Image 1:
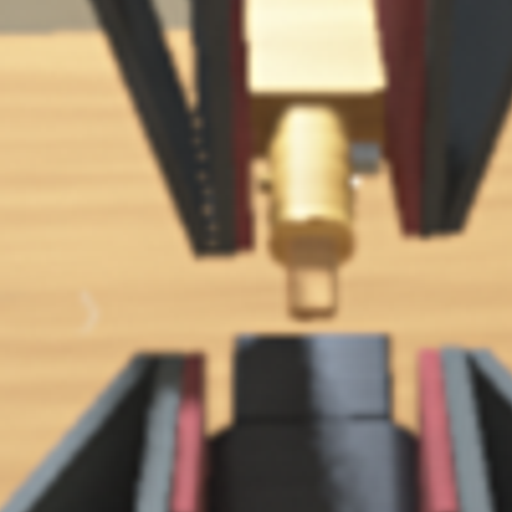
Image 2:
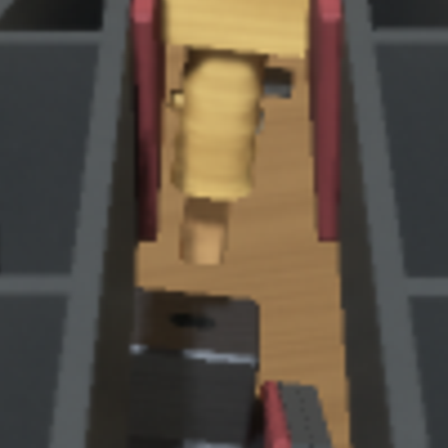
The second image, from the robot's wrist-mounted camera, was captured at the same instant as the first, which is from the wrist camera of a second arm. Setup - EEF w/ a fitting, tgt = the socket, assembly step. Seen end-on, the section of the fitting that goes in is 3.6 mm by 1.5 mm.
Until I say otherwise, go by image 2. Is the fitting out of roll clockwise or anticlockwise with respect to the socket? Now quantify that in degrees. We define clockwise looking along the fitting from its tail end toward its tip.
Unclear from this view: somewhere between 18° clockwise and 15° anticlockwise. A closer look or another angle would help.
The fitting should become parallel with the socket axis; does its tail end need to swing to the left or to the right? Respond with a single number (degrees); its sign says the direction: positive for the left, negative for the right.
0
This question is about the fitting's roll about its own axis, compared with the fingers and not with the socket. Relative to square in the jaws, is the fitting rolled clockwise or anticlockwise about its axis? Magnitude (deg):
Unclear from this view: somewhere between 19° clockwise and 14° anticlockwise. I'd look again from closer, or from another side.
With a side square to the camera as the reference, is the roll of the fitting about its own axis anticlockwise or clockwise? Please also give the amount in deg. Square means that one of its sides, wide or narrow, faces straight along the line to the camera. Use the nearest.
Can't tell exactly from this view: somewhere between 9° clockwise and 32° anticlockwise. I'd look again from closer, or from another side.
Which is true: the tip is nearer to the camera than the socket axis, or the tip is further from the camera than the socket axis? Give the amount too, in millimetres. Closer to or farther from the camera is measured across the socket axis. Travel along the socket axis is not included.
0.0 mm
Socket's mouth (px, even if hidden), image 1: [311, 373]
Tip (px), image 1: [312, 314]
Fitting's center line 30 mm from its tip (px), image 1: [309, 45]
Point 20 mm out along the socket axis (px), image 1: [309, 180]
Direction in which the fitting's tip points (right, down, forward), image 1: [-0.03, 0.72, -0.69]
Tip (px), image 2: [201, 258]
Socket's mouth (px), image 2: [192, 321]
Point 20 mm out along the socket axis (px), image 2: [219, 101]
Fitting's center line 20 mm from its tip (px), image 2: [229, 33]
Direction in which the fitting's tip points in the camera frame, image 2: [-0.09, 0.90, 0.43]
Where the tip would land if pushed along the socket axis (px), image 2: [193, 321]
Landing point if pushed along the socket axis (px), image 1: [312, 373]
